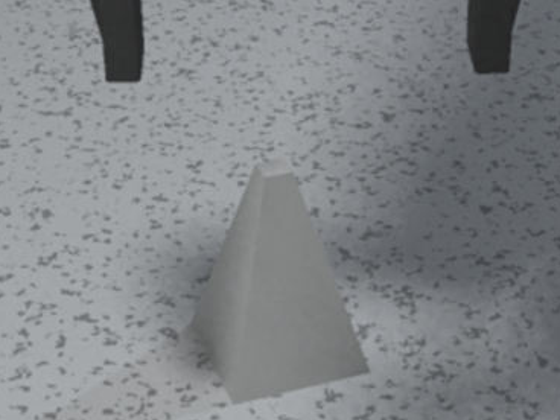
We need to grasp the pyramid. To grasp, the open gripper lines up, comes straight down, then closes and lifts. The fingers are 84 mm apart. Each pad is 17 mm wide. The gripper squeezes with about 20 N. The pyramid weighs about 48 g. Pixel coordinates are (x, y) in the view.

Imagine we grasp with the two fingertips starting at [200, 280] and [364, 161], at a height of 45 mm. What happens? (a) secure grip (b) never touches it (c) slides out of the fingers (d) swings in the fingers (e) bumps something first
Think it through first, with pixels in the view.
Way in: clear.
The fingers overlap it by 20 mm from their tips.
Width at the pads: 26 mm
Once gripped, the pads press on it about 20° from head-on.
Weight: about 48 g
Center of mass: [277, 295], 0 mm horizontally from the middle of where it's gripped
The pads can hold that.
Answer: a
